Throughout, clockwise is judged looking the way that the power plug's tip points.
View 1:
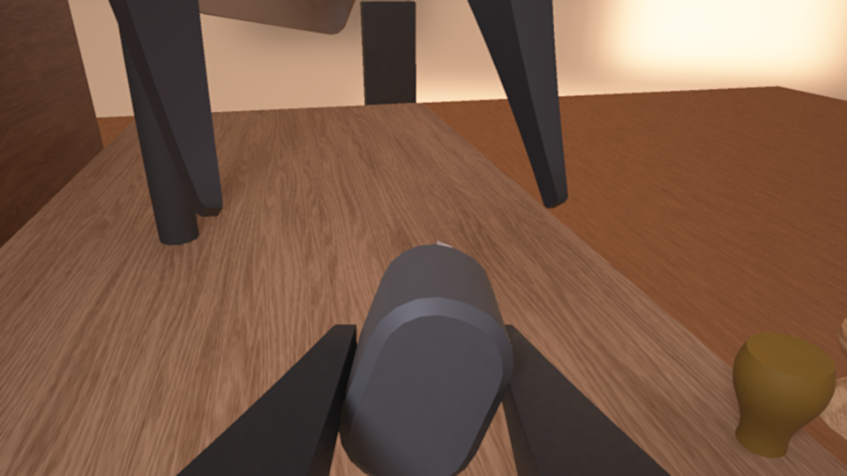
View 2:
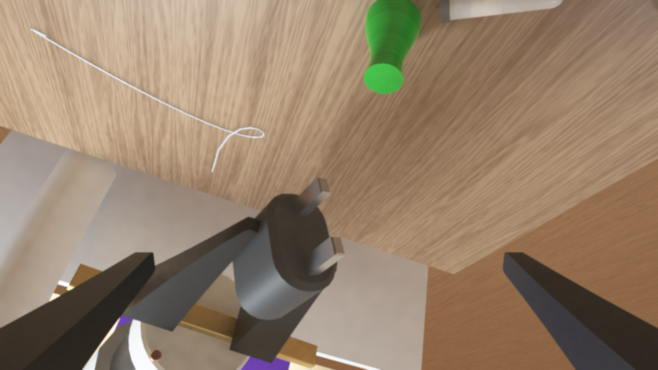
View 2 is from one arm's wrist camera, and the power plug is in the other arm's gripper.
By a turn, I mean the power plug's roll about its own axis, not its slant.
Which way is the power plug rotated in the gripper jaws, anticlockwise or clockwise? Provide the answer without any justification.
clockwise

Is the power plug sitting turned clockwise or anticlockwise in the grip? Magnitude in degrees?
clockwise, 21°
